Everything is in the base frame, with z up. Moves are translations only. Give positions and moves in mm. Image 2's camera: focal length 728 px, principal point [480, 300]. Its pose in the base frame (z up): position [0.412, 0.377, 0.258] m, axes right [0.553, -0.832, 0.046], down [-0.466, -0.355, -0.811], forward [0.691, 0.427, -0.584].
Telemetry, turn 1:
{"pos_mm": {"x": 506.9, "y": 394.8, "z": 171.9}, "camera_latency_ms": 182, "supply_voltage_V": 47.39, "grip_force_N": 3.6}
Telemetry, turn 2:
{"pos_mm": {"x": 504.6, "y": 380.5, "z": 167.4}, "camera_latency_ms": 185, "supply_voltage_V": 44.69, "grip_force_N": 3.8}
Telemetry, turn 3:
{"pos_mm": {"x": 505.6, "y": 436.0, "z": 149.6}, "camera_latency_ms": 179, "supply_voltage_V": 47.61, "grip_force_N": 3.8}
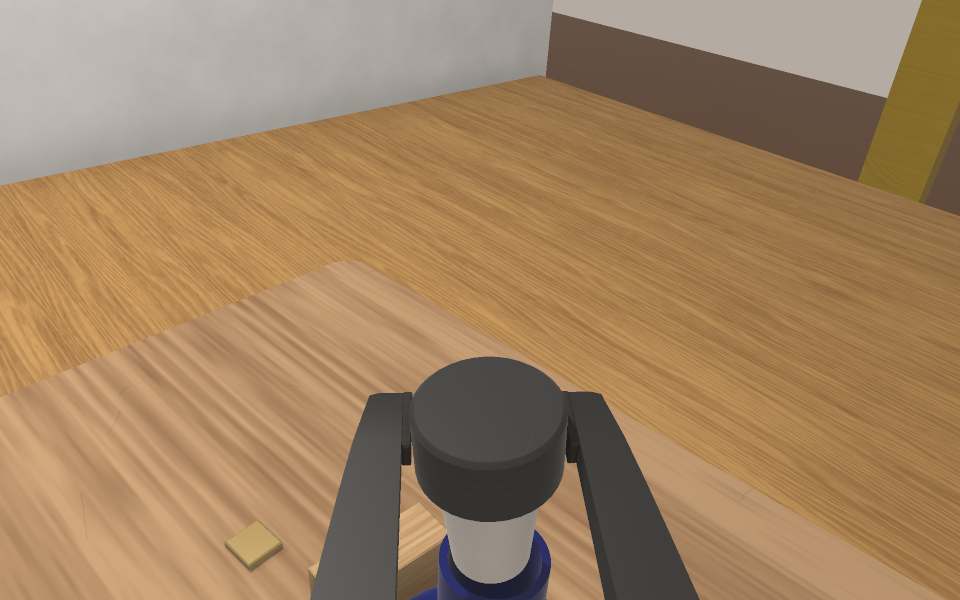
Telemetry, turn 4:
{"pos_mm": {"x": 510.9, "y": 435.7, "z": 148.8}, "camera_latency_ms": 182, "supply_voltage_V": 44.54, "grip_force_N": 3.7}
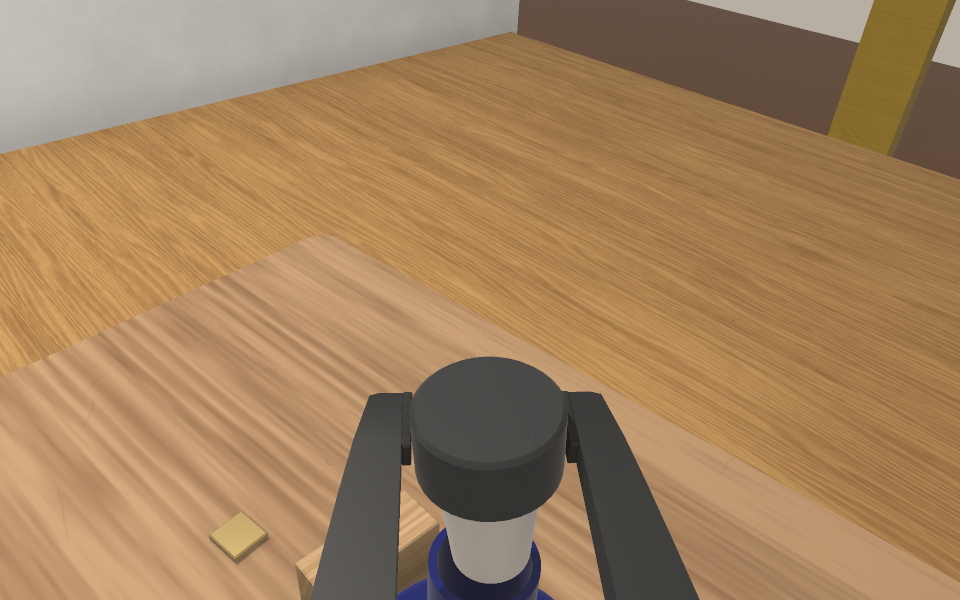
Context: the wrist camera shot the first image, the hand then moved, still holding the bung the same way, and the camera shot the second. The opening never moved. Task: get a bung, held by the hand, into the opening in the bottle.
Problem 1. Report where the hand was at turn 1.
{"x": 506.9, "y": 394.8, "z": 171.9}

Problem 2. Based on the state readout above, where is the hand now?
{"x": 510.9, "y": 435.7, "z": 148.8}
